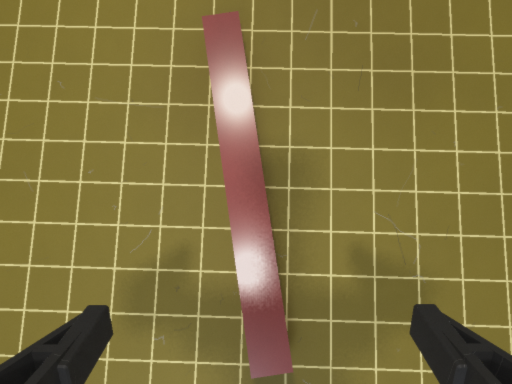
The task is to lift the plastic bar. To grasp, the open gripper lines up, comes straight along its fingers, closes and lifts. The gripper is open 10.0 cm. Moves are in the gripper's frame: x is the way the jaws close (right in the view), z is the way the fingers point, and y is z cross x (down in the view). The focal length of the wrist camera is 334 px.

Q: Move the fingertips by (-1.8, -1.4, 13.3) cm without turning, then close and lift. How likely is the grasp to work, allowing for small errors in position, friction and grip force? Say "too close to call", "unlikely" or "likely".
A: likely

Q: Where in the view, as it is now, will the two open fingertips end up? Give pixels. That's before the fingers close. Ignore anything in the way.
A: (162, 176) and (304, 175)
